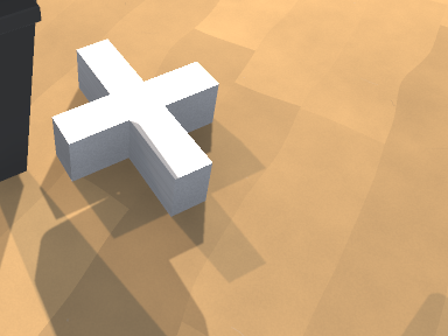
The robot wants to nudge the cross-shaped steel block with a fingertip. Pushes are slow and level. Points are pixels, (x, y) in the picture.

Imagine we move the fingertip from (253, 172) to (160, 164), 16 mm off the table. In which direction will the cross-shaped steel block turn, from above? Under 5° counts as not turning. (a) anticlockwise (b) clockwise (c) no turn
b
